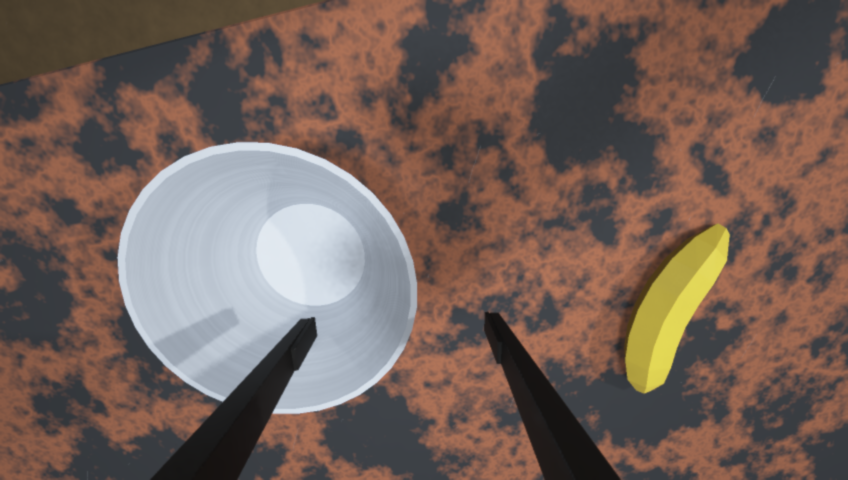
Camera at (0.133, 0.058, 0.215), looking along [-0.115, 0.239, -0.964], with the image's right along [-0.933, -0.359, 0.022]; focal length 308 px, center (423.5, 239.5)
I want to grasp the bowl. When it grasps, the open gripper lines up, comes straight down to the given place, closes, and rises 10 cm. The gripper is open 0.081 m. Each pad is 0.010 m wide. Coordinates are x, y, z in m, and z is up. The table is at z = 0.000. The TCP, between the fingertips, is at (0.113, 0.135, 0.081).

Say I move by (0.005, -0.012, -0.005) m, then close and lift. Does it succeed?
No.

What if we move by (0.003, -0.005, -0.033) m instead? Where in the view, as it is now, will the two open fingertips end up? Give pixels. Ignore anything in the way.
(331, 287) and (471, 283)

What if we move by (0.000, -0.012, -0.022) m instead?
(335, 286) and (484, 281)

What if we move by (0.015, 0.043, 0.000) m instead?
(263, 387) and (422, 382)

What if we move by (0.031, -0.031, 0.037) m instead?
(215, 280) and (460, 273)

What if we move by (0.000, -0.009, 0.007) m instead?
(317, 317) and (495, 312)

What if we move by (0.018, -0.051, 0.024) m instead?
(285, 228) and (508, 222)

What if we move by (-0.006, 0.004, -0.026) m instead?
(339, 311) and (481, 307)
